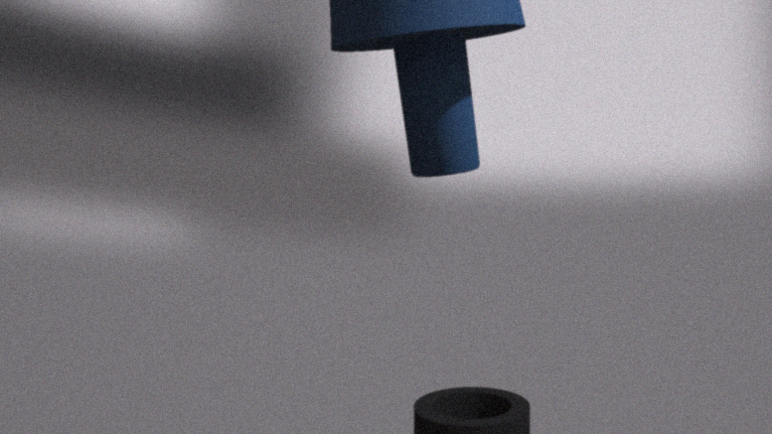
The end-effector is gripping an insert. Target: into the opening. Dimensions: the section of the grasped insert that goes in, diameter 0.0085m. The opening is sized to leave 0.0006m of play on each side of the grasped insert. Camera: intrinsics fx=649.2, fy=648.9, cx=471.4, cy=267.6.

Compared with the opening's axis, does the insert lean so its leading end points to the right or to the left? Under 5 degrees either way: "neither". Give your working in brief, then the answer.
Leading end at (446, 171)
10 mm back along its center line: (435, 87)
If it were straight, that would be at (445, 88)
The difference has a component of 10.1 px to the left
At about 8.32 px/mm, that's 10.1 / 8.32 = 1.2 mm
Its rear end leans asin(1.2 / 10) = 7° that way, so its leading end points to the right
=> Right
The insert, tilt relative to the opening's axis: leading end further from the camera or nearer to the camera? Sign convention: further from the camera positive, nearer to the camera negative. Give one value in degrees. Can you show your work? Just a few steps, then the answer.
If it were straight, the insert would be seen about 91° from end-on
It's seen about 83° from end-on
Its rear end leans 91 - 83 = 8° nearer to the camera, so its leading end points further from the camera
=> 8
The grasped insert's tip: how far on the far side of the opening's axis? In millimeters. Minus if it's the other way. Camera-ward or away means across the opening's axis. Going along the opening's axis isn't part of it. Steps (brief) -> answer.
Leading end at (446, 171), opening at (471, 404)
Gap along the axis ≈ 28.1 mm
Pushed straight in, it lands at (447, 391)
Its miss has a component of 13.1 px further from the camera
Scale that way ≈ 2.61 px/mm
Offset = 13.1 / 2.61 = 5.0 mm
=> 5.0
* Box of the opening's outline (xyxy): [431, 392, 511, 419]
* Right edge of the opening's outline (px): (511, 404)
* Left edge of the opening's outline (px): (431, 405)
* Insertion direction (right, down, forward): [0.00, 0.99, 0.13]
